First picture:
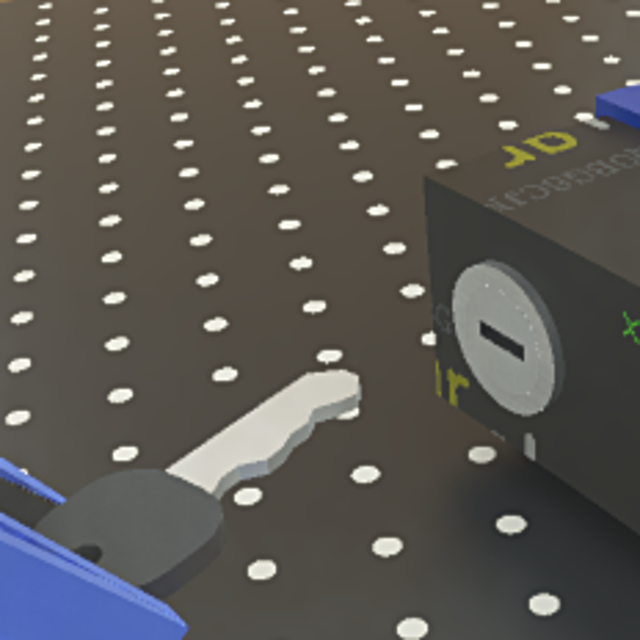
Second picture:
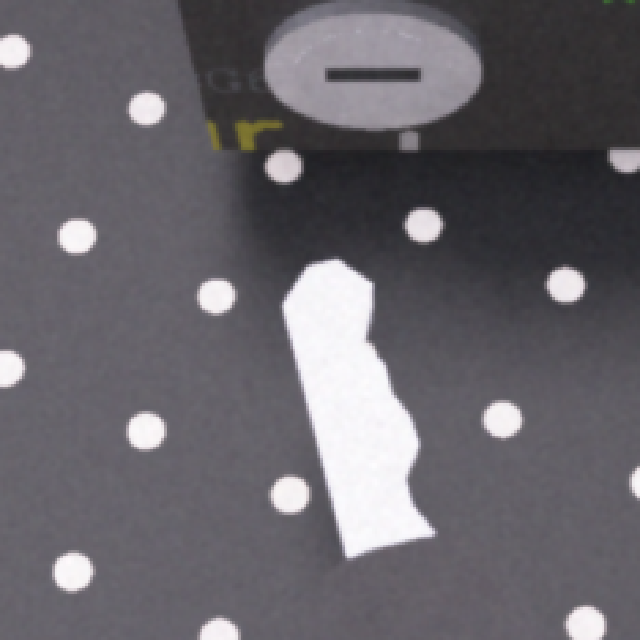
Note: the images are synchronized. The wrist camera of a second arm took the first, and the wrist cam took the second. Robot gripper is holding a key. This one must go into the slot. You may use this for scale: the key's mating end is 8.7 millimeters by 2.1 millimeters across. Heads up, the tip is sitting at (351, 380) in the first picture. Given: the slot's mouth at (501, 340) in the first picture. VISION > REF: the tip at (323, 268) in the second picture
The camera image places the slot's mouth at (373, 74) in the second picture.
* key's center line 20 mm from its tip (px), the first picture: (234, 460)
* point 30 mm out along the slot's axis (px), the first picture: (300, 430)
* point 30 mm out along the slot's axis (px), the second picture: (371, 375)
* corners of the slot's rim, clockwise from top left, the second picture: (324, 68), (421, 68), (421, 81), (326, 81)
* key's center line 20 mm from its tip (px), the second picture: (376, 472)
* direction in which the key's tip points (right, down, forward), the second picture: [-0.25, -0.94, 0.21]
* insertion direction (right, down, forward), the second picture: [0.00, -0.98, 0.22]
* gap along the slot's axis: 19.8 mm
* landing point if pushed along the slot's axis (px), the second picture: (325, 72)
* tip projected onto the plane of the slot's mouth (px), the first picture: (480, 324)
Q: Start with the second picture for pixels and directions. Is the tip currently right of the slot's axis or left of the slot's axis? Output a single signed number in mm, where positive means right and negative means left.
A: -4.4
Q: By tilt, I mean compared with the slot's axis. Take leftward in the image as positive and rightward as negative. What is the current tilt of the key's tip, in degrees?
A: 14.3°
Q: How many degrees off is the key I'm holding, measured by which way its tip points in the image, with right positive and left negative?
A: -14.3°
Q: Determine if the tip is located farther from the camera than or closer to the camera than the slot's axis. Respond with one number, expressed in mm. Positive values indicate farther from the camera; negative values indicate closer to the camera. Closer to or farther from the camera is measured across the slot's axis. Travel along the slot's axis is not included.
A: -0.2
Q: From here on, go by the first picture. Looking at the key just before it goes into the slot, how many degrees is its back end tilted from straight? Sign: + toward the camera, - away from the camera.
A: +11.6°
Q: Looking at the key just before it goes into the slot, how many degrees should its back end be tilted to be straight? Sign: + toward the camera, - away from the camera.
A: -11.6°
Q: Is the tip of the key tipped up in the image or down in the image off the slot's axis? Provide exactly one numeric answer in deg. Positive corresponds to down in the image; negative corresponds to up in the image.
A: -8.5
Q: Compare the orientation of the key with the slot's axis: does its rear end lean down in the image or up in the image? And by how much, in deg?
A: 8.5 degrees down
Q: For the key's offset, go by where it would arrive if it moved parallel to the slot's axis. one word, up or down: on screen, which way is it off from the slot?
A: up
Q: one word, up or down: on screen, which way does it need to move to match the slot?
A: down
